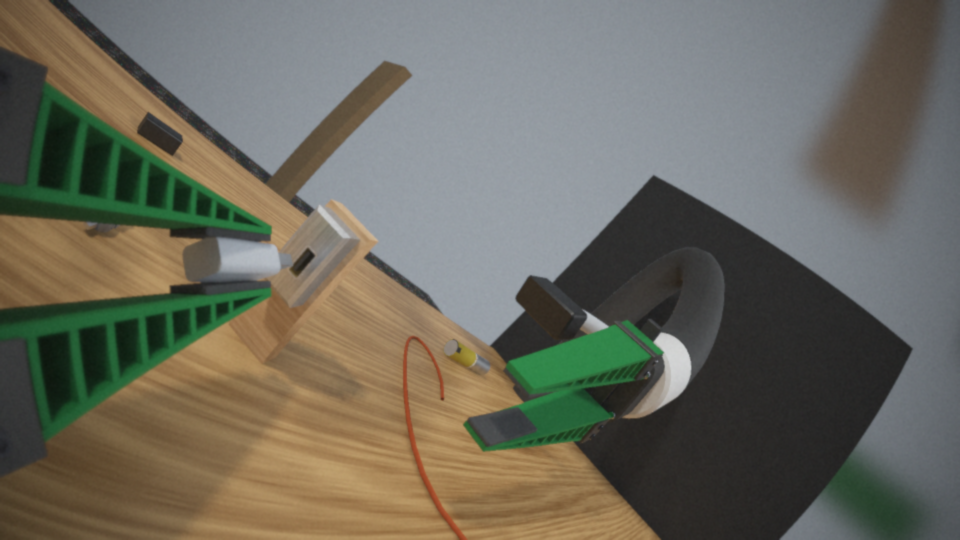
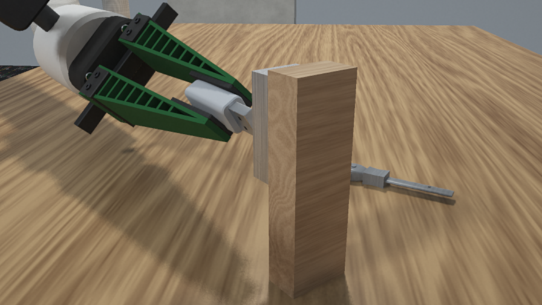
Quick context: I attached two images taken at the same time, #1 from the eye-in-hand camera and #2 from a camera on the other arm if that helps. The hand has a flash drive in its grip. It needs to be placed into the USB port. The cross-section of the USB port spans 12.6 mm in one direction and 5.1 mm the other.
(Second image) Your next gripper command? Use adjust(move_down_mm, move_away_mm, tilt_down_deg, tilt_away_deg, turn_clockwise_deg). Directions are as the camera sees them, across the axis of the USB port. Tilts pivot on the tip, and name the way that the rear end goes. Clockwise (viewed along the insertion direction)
adjust(-1.6, -4.0, 2, -1, -31)

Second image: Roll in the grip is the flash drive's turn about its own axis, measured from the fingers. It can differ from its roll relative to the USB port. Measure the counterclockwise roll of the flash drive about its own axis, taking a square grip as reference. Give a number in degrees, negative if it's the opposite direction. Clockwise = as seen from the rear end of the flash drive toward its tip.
15
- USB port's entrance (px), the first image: [302, 262]
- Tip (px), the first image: [278, 264]
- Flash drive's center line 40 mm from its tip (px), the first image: [213, 260]
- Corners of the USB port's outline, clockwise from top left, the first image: [307, 246], [316, 255], [296, 278], [288, 269]
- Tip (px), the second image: [254, 123]
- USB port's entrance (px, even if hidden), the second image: [267, 124]
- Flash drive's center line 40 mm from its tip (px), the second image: [205, 99]
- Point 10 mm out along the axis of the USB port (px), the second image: [251, 117]
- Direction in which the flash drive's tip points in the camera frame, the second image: [0.58, 0.32, -0.75]
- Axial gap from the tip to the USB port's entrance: 12 mm
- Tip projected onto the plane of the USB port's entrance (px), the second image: [273, 131]
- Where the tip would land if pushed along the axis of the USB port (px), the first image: [292, 263]

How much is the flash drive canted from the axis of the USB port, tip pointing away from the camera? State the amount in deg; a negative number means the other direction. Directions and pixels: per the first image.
-1
